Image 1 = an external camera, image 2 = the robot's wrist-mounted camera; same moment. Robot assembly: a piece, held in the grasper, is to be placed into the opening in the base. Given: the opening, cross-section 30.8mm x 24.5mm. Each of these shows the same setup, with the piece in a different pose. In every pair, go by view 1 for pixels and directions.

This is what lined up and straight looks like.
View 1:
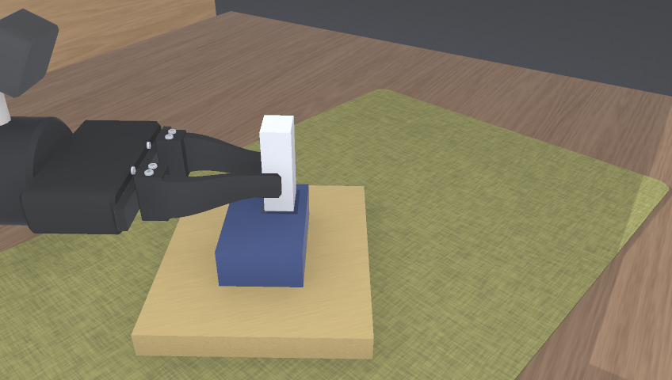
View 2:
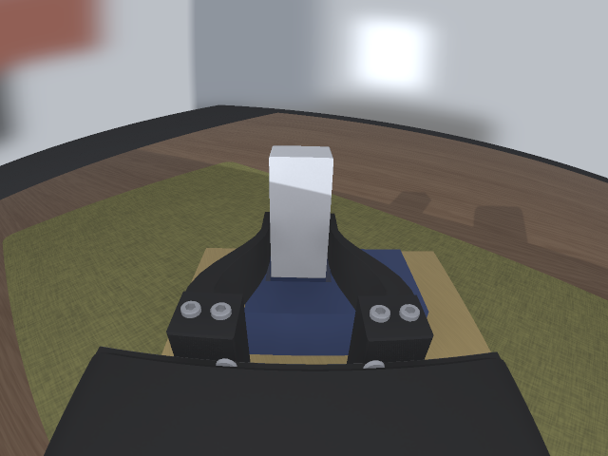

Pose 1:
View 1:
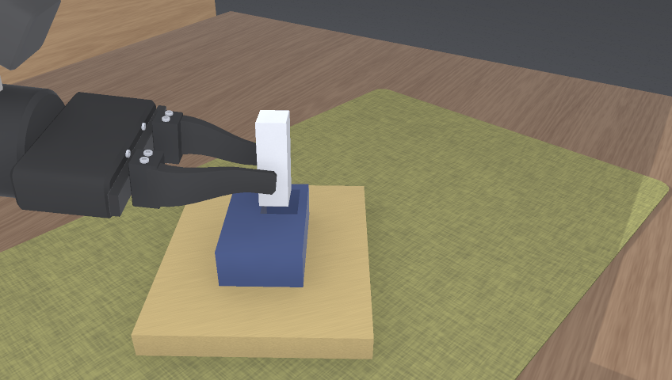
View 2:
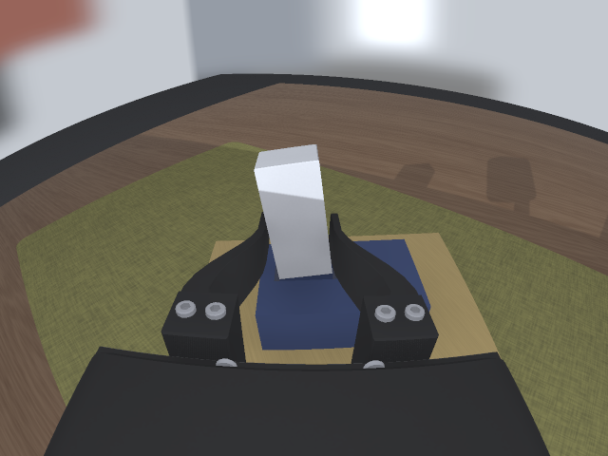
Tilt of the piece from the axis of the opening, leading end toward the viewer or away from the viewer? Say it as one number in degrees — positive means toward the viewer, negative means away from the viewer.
6

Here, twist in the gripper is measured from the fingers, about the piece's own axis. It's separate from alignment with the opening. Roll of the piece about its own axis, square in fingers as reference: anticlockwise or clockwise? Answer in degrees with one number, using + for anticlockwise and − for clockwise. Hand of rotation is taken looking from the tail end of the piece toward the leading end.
0

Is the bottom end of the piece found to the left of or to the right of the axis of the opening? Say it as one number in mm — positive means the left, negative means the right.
3.4
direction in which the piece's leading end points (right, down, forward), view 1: [-0.01, 0.90, 0.44]
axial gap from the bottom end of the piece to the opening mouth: 2.7 mm

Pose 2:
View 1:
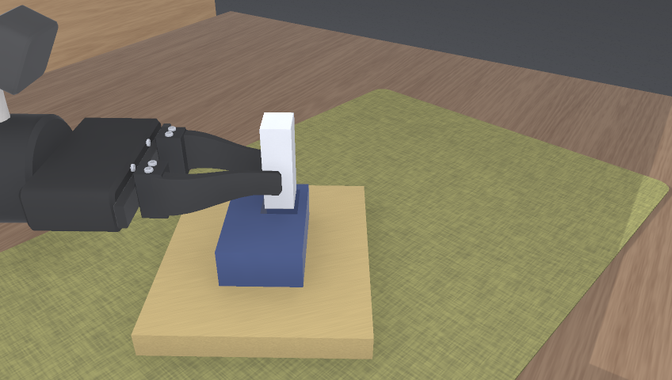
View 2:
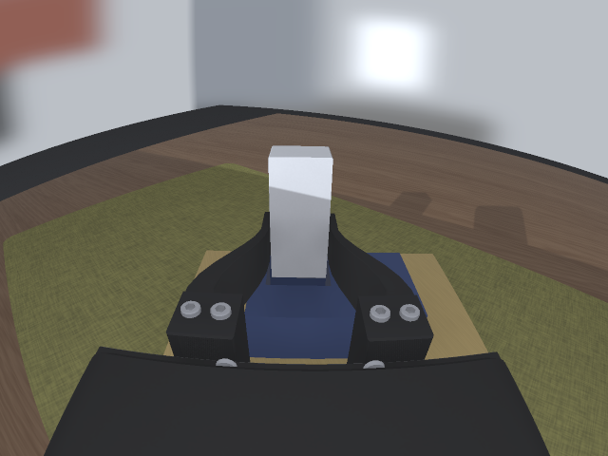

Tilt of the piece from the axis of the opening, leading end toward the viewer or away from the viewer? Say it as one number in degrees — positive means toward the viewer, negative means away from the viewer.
0

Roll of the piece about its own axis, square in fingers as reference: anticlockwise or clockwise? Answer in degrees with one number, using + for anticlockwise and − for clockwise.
0

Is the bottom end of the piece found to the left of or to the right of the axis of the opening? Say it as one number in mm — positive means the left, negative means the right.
-0.2

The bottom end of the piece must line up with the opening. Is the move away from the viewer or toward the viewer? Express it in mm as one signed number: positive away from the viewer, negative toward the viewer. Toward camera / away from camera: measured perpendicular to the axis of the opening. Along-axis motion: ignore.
0.2
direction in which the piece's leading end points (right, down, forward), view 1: [-0.01, 0.85, 0.52]
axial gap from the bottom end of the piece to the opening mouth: 2.2 mm

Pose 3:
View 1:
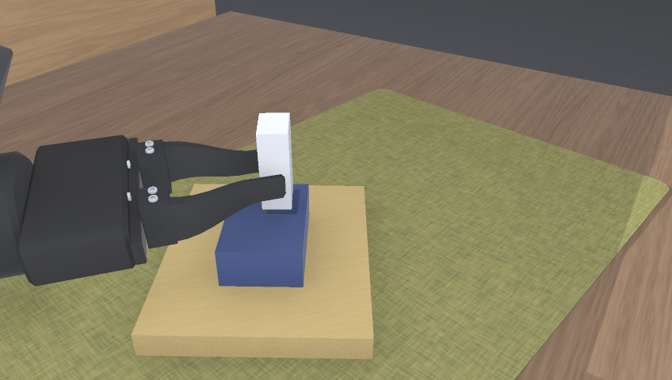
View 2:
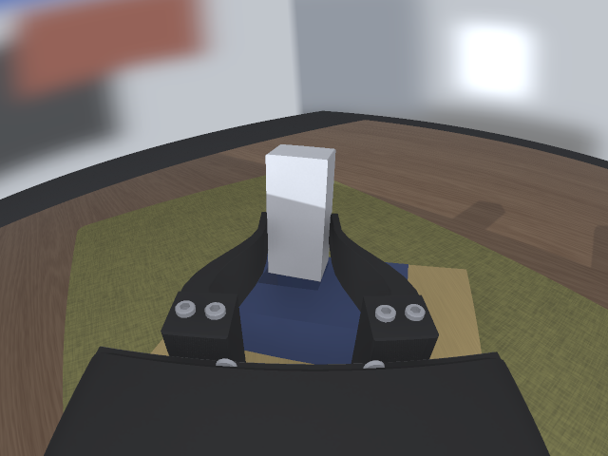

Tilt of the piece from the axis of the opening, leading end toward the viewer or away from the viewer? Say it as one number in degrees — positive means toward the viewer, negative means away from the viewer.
-5

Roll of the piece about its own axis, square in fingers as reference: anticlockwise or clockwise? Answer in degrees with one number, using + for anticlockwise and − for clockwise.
-15

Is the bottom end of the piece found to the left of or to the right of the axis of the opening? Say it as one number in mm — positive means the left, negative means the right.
1.7

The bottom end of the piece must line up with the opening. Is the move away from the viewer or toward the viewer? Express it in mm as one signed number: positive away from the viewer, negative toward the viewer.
3.2
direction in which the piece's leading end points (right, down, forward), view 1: [-0.01, 0.80, 0.60]
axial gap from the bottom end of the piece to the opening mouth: 4.9 mm

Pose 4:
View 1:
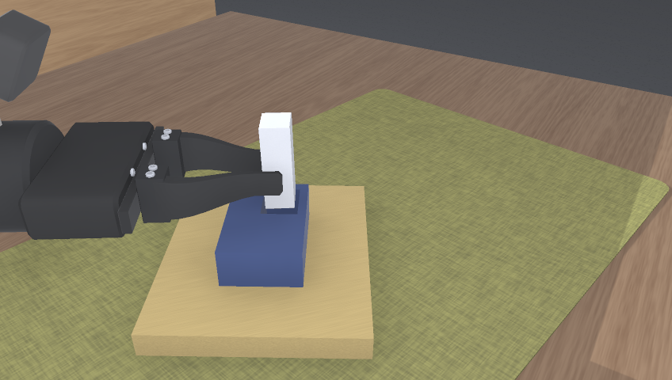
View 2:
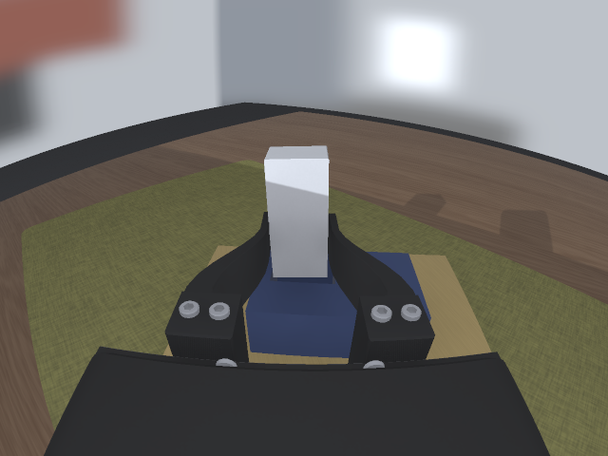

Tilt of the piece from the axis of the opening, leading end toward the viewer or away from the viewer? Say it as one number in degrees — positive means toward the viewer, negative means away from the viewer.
2

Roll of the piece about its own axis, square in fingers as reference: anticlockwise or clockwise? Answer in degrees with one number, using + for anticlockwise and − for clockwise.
-2

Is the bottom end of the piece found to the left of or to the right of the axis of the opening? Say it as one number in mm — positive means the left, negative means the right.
-0.3

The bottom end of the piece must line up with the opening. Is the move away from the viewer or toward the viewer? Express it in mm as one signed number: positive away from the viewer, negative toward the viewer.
-1.6
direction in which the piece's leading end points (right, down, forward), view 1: [0.02, 0.87, 0.50]
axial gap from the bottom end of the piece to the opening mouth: 0.8 mm
